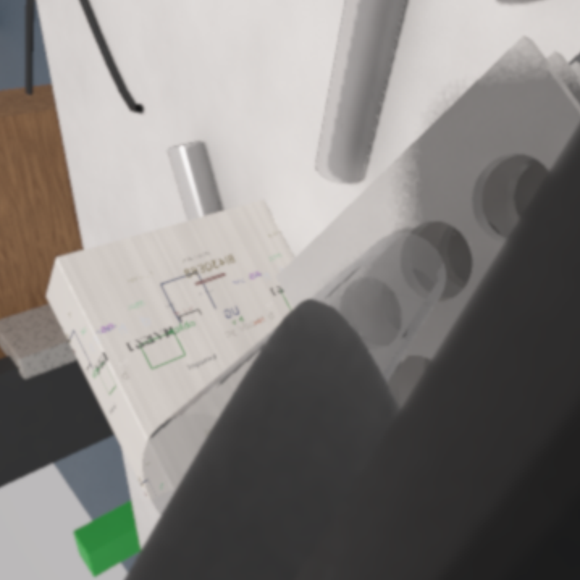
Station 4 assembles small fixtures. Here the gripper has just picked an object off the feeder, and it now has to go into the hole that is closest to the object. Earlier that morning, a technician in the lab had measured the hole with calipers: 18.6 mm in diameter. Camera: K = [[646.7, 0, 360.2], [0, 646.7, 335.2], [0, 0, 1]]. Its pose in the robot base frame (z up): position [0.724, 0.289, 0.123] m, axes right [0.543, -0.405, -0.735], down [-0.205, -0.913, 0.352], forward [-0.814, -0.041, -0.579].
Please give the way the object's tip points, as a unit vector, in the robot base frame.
[-0.48, 0.17, -0.86]

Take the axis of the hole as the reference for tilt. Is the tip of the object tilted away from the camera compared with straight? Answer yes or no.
yes

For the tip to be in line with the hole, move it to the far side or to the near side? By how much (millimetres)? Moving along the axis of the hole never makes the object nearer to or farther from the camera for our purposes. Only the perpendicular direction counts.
0 mm

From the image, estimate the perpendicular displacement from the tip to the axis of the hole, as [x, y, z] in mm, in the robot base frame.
[-0.1, 0.9, -0.1]

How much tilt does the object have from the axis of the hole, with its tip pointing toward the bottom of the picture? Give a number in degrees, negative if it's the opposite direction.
-12

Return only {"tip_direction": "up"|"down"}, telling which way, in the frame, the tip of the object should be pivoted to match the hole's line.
{"tip_direction": "down"}

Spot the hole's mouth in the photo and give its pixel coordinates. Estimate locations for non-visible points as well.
[435, 261]

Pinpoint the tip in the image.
[405, 273]

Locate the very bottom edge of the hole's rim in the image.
[443, 301]

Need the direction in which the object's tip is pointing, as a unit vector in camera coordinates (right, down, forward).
[0.30, -0.36, 0.88]

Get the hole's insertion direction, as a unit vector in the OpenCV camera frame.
[0.56, -0.20, 0.81]

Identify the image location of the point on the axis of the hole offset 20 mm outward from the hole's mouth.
[389, 272]

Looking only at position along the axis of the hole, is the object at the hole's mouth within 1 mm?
No

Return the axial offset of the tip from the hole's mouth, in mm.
15

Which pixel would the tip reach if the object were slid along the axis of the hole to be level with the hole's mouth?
[436, 265]
